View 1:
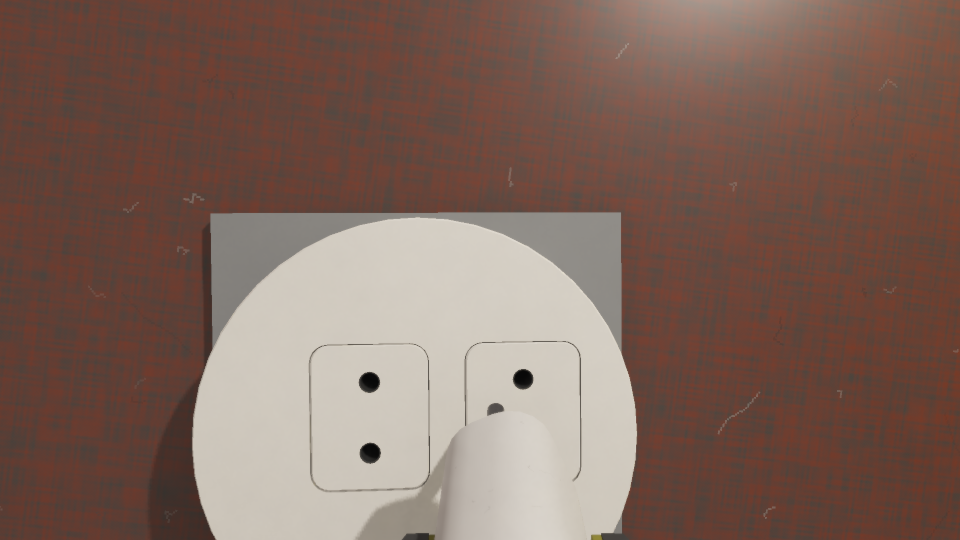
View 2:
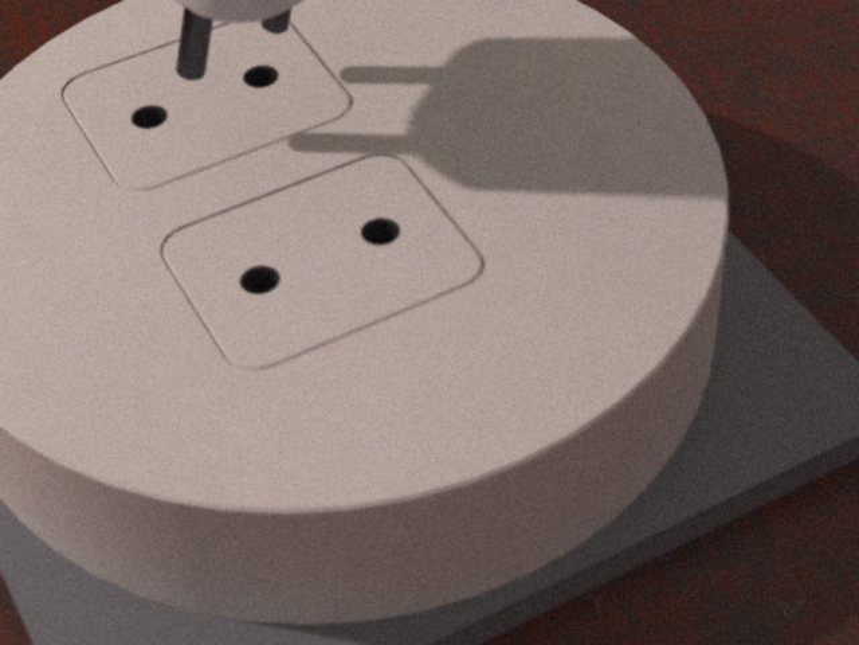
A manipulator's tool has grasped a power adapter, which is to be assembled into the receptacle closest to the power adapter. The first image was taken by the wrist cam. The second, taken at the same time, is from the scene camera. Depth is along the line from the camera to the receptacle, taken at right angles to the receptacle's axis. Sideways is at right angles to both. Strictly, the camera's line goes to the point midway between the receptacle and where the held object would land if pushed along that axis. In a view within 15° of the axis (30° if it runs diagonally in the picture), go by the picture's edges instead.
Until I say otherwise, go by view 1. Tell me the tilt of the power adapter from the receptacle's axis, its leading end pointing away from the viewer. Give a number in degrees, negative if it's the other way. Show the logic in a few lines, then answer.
Leading end at (510, 441)
30 mm back along its center line: (514, 516)
If it were straight, that would be at (527, 484)
The difference has a component of 25.3 px away from the viewer
At about 4.75 px/mm, that's 25.3 / 4.75 = 5.3 mm
Its tail end leans asin(5.3 / 30) = 10° that way, so its leading end points toward the viewer
Answer: -10

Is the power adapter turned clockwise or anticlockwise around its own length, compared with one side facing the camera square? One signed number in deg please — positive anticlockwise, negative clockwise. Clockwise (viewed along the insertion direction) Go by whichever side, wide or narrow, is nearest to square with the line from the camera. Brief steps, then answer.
Across its leading end, its midline runs from (503, 443) to (518, 438)
Square to the camera, that would run from (502, 441) to (519, 440)
So it's rolled about 21° anticlockwise
Answer: +21

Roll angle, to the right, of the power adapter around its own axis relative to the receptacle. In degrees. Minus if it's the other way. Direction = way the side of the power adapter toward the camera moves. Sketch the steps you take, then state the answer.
Across its leading end, its midline runs from (503, 443) to (518, 438)
Matched to the receptacle, that would run from (502, 440) to (519, 441)
So it's rolled about 24° to the left
Answer: -24

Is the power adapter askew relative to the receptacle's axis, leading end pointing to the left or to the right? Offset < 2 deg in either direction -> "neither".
Right

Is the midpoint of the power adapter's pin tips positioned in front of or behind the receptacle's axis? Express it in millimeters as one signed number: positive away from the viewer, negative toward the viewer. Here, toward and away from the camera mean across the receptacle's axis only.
+1.8

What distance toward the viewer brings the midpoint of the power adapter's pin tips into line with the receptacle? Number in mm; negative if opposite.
+1.8
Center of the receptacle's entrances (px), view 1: (523, 414)
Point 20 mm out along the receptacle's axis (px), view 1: (534, 435)
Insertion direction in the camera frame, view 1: [-0.07, -0.02, 1.00]
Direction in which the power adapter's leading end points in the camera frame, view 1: [0.02, -0.26, 0.97]
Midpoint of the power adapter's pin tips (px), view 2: (233, 50)
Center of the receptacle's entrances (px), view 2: (205, 96)
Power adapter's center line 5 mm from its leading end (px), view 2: (237, 23)
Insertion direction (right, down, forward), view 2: [0.04, 0.69, 0.73]
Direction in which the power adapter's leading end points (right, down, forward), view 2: [-0.21, 0.70, 0.69]
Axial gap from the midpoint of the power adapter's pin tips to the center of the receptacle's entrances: 10.4 mm
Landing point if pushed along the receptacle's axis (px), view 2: (241, 103)
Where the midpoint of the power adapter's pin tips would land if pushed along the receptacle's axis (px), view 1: (506, 429)
